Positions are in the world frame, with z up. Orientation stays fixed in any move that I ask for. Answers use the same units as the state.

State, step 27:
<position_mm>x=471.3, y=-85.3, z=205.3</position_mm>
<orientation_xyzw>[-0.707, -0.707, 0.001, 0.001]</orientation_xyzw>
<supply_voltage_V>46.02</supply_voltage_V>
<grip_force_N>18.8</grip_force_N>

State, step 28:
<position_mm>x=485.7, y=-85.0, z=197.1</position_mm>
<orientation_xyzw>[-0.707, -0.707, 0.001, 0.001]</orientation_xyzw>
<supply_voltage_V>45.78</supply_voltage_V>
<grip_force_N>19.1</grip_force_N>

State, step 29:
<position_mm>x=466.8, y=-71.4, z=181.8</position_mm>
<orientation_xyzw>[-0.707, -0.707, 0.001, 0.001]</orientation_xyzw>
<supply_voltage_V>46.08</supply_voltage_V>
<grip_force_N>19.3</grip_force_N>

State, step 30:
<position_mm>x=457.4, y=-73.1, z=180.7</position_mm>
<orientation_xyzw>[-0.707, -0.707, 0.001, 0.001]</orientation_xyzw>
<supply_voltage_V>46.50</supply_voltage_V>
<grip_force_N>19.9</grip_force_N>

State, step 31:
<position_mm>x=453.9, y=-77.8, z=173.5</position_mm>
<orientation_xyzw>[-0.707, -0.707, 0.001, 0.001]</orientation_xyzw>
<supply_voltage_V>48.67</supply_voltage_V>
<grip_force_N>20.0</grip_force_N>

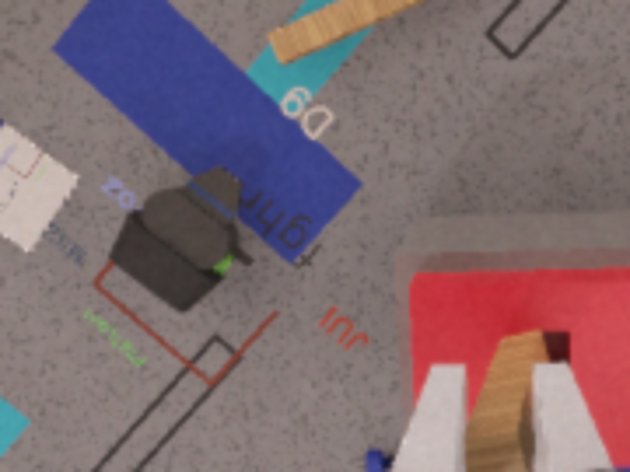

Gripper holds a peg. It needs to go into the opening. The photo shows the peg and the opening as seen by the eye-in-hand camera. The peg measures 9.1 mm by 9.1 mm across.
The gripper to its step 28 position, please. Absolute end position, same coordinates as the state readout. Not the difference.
x=485.7, y=-85.0, z=197.1
